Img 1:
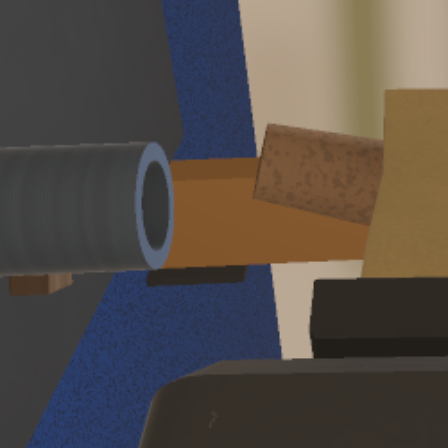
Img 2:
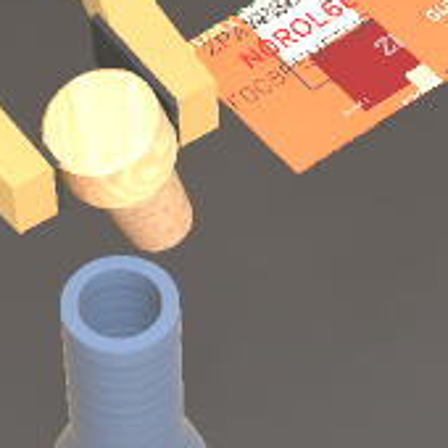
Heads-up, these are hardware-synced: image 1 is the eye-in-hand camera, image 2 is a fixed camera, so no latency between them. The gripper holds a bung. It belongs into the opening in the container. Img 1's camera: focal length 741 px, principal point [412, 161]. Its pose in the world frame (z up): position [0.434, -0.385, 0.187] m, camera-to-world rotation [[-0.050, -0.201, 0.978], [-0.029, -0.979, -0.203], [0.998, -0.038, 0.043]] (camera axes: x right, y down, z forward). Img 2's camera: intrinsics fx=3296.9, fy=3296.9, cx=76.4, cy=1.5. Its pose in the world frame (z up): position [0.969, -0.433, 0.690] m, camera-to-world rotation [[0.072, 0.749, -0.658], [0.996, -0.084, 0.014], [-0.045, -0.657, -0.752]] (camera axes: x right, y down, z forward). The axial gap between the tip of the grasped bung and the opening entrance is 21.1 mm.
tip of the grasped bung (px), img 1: [260, 160]
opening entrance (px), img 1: [156, 205]
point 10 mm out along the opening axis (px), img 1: [209, 203]
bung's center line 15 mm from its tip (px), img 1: [339, 175]
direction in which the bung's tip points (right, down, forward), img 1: [-0.96, -0.19, -0.23]
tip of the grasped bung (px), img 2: [158, 219]
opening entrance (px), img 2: [119, 303]
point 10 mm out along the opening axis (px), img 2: [118, 274]
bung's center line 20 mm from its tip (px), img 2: [130, 173]
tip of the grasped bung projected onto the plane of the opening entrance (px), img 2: [161, 282]
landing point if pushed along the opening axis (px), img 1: [144, 165]
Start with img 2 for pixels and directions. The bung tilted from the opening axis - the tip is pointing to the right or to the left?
right
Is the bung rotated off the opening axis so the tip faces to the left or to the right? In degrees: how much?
15 degrees right
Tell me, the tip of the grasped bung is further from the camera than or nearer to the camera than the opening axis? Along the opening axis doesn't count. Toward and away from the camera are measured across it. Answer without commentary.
further
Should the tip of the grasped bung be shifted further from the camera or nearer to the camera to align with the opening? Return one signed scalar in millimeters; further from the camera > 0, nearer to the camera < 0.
-5
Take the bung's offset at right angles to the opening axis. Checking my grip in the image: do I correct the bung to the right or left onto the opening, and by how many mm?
Left, 9 mm
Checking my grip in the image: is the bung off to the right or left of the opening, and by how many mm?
Right, 9 mm
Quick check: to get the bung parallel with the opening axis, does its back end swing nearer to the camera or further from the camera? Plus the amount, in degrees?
9 degrees further
